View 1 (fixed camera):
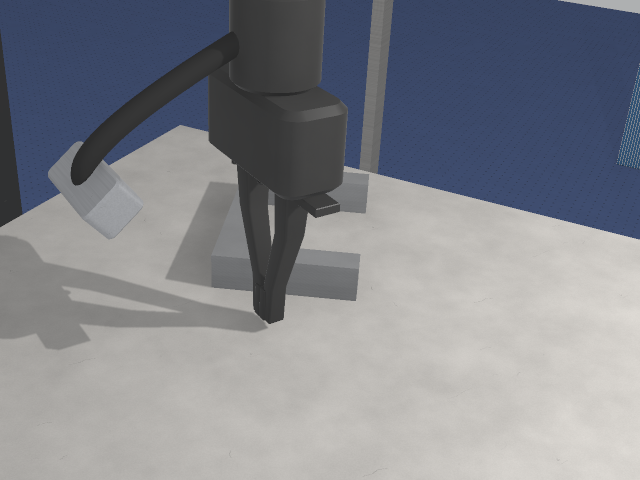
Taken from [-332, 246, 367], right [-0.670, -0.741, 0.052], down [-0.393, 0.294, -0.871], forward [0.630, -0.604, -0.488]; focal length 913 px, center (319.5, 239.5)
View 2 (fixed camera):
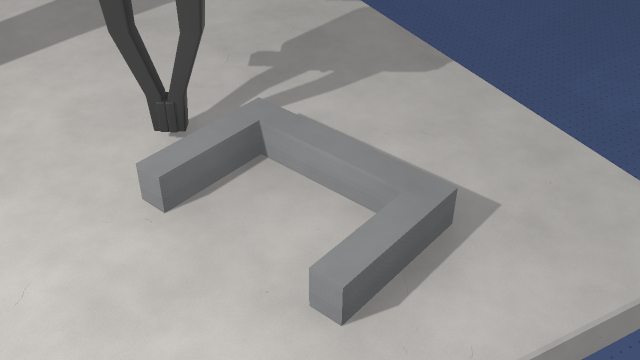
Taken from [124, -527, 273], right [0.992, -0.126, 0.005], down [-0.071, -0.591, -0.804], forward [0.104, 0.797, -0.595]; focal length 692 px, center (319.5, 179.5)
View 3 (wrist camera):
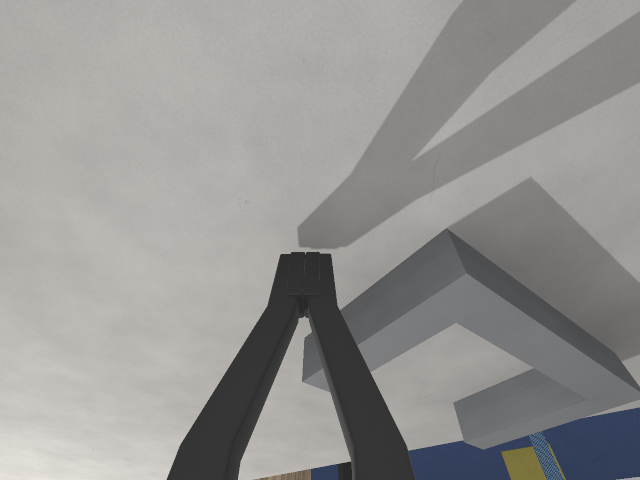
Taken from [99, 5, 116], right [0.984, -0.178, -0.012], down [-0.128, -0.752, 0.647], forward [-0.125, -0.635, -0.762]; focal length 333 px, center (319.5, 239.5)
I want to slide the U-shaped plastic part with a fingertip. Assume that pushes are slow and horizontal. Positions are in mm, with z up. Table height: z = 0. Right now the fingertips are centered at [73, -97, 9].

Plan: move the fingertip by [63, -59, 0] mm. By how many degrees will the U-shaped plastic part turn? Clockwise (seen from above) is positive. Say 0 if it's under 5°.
0

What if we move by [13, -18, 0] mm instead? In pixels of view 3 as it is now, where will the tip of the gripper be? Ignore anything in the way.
[341, 287]
